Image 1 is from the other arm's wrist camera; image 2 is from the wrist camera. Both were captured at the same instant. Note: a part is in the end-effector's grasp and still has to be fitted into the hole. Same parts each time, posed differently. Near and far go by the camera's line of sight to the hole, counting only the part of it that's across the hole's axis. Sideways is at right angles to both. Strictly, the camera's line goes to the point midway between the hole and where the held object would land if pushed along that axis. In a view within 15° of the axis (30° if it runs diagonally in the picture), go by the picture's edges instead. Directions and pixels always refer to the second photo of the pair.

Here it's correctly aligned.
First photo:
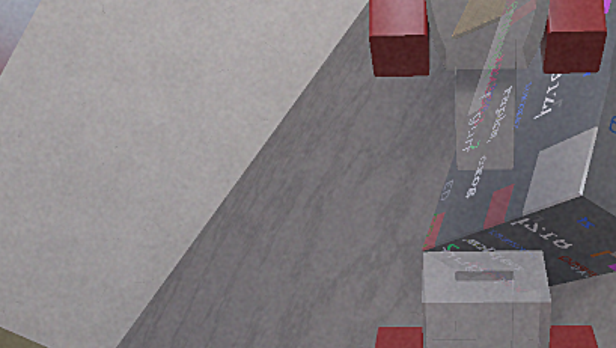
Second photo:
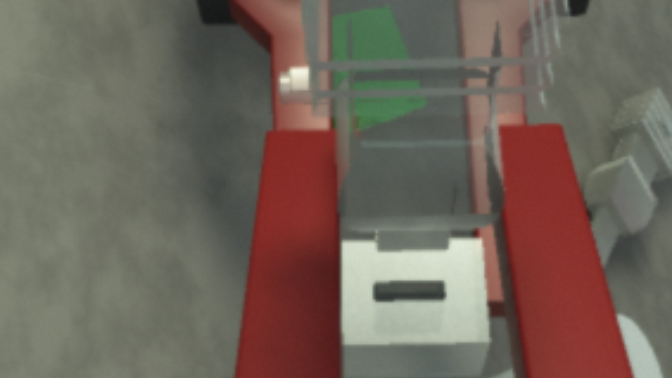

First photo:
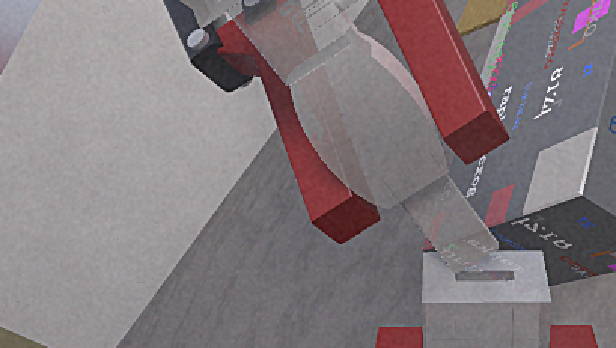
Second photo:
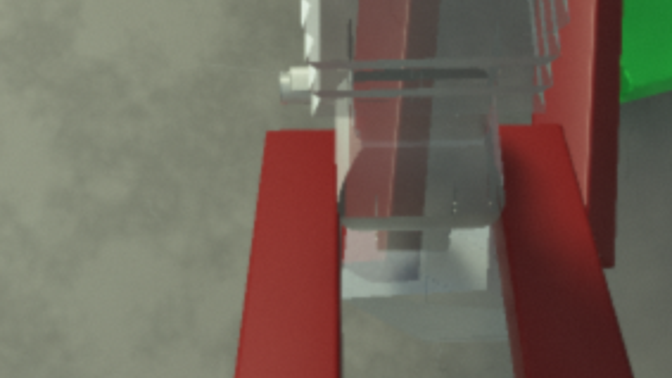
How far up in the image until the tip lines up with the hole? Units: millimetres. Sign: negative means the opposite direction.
0.9
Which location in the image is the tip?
[412, 244]
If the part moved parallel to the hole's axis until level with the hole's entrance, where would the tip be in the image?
[421, 250]
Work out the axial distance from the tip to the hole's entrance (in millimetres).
2.5 mm

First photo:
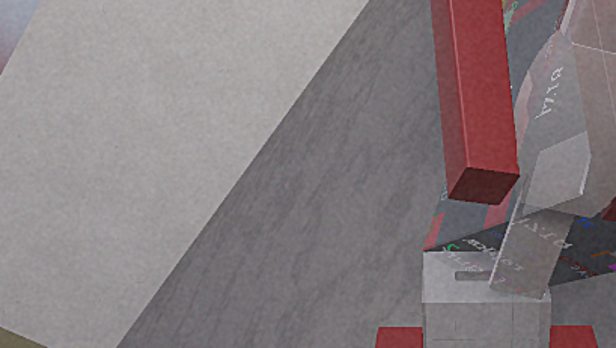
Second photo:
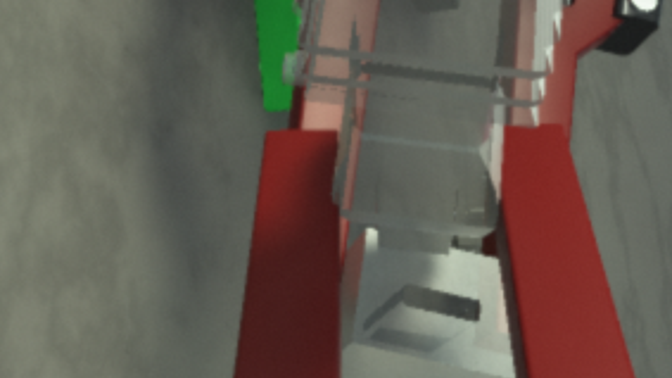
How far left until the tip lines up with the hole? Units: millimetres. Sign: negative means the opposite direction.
-3.9
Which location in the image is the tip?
[413, 244]
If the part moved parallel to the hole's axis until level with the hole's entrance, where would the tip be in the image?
[410, 247]
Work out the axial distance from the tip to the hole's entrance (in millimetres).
1.4 mm

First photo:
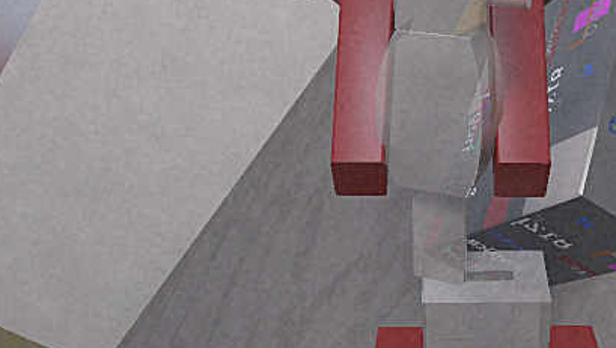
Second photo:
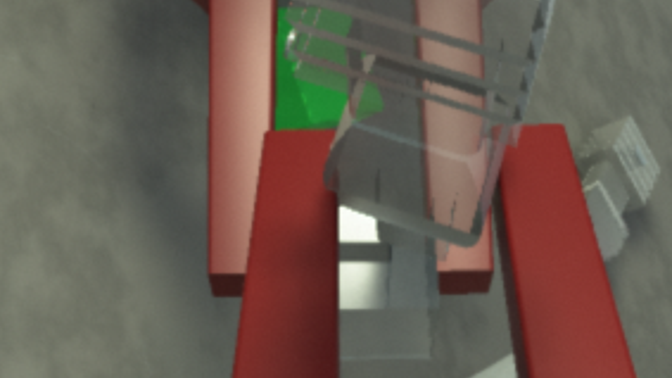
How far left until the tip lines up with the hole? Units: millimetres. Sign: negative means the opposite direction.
7.9
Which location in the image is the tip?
[412, 244]
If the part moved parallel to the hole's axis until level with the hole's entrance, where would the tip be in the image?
[412, 245]
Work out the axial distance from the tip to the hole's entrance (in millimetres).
0.2 mm

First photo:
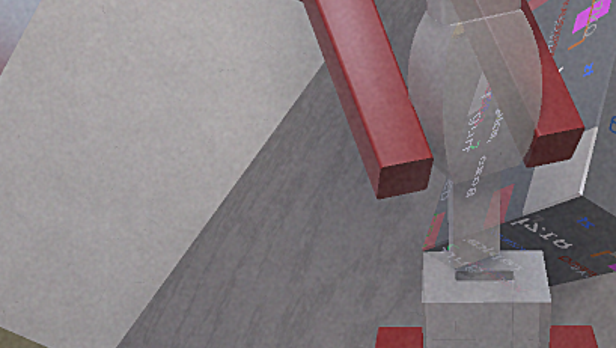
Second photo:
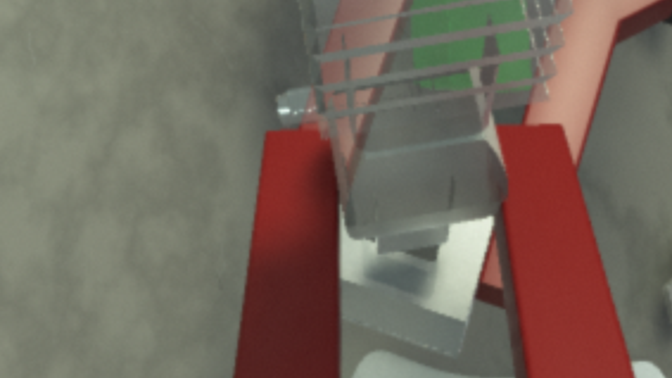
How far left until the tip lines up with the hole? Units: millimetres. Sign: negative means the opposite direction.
1.5
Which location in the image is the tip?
[411, 242]
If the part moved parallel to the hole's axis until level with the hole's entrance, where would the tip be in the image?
[410, 249]
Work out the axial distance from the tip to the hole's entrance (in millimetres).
3.2 mm

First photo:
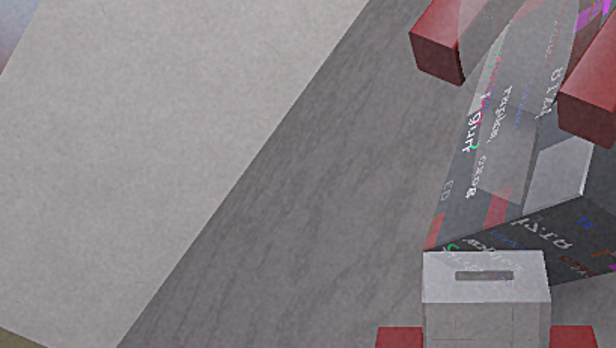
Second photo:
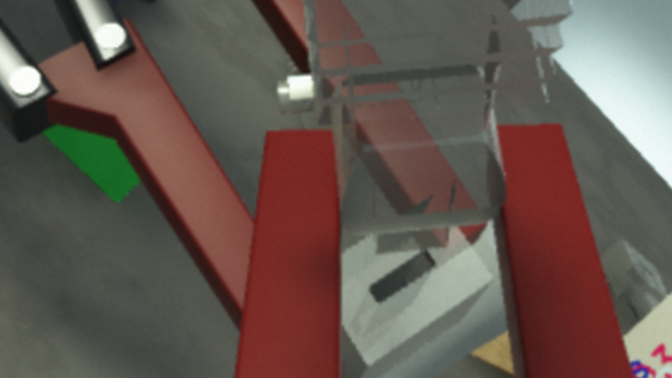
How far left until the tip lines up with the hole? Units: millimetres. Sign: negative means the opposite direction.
-1.1
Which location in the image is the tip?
[410, 244]
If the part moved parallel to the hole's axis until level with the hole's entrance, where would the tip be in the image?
[389, 283]
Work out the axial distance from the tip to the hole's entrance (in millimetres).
17.6 mm
